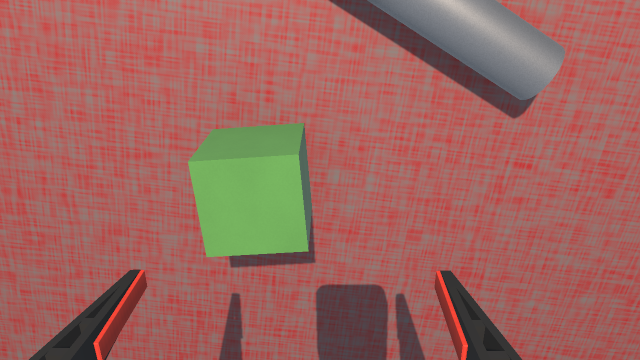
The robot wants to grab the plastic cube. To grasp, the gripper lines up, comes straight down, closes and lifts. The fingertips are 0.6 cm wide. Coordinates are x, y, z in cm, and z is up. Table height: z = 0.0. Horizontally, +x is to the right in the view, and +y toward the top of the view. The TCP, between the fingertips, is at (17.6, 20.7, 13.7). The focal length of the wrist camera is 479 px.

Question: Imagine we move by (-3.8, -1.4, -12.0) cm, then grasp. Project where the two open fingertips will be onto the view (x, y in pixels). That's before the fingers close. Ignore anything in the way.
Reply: (158, 174) and (320, 174)

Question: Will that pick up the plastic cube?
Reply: Yes.

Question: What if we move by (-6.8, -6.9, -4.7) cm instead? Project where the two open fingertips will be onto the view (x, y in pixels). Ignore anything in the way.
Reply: (58, 341) and (253, 343)

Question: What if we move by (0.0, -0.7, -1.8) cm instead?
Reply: (166, 266) and (423, 266)

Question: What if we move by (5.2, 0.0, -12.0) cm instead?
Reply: (318, 152) and (486, 151)
